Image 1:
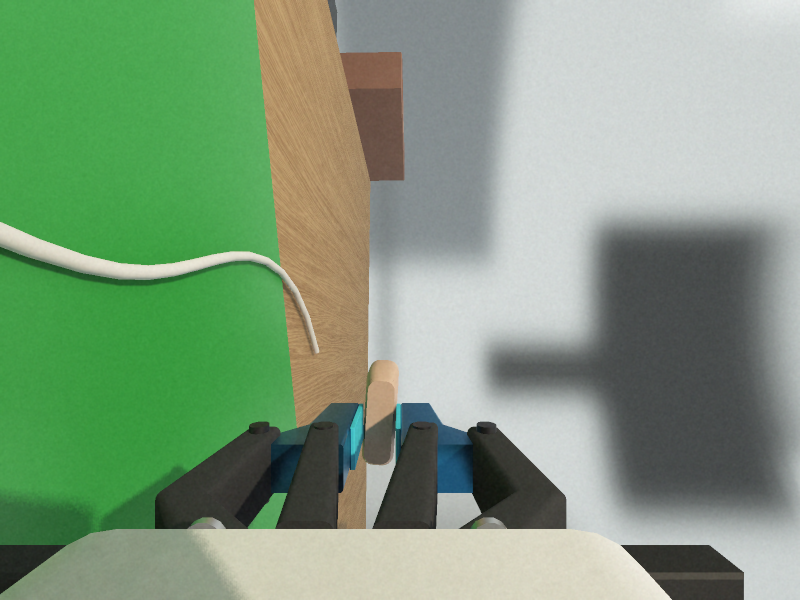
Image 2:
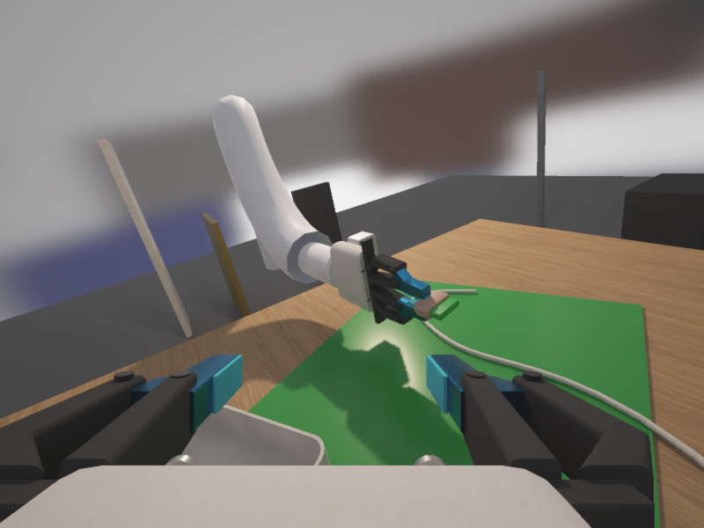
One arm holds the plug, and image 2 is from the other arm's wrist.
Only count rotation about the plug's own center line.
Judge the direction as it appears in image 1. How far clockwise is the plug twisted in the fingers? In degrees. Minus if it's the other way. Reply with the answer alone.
4
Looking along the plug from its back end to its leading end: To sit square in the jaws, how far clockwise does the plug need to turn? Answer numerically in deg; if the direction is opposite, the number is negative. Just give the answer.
-4
